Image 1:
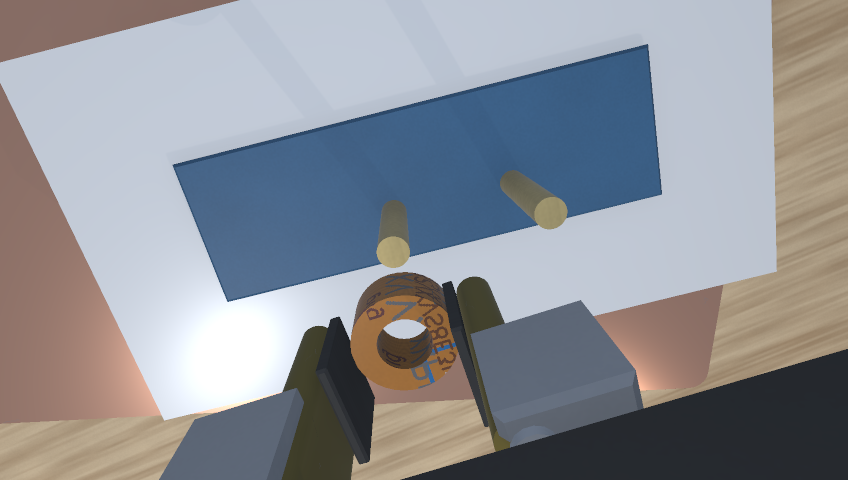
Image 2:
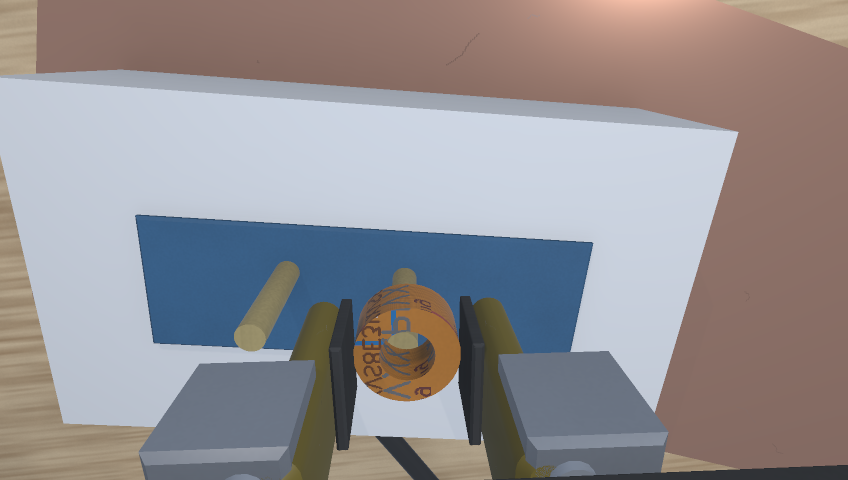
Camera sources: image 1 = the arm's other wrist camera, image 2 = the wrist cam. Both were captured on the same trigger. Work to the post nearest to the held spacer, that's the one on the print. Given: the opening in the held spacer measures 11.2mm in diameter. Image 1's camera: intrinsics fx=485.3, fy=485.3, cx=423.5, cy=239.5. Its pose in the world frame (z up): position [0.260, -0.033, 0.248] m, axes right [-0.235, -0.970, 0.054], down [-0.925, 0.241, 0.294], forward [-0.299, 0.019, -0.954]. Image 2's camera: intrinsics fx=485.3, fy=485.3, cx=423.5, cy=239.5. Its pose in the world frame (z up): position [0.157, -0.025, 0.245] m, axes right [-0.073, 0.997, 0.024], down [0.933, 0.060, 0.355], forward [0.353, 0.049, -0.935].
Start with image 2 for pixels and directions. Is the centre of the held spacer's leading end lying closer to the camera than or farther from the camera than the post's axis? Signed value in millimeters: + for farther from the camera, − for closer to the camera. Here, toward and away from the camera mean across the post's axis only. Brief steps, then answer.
Image 2: leading end at (406, 327), post at (402, 345)
Image 1: leading end at (404, 316), post at (393, 252)
Let g be the gap along the axis, d the offset away from image 2's camera, and s the offset to the right in image 2
s ≈ 0.9 mm
In image 2 it looks -4.0 mm out along the axis: 0.55 g + 0.84 d - 0.01 s = -4.0
In image 1 it looks 14.1 mm out along the axis: 0.32 g - 0.9 d + 0.29 s = 14.1
Solving: g = 10.5 mm, d = -11.6 mm
Answer: -11.6

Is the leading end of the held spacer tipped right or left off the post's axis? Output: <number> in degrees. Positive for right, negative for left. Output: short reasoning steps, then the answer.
Leading end at (406, 327)
10 mm back along its center line: (407, 351)
If it were straight, that would be at (406, 353)
The difference has a component of 0.9 px right
At about 4.93 px/mm, that's 0.9 / 4.93 = 0.2 mm
Its tail end leans asin(0.2 / 10) = 1° that way, so its leading end points left
Answer: -1
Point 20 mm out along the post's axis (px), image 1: (392, 285)
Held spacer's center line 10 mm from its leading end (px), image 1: (404, 340)
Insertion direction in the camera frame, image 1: [-0.05, -0.29, 0.95]
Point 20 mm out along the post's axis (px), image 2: (401, 398)
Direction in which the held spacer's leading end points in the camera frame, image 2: [-0.04, -0.33, 0.94]
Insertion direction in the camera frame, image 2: [-0.02, -0.36, 0.93]
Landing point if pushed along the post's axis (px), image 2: (407, 304)
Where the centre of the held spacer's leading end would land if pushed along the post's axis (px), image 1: (403, 297)
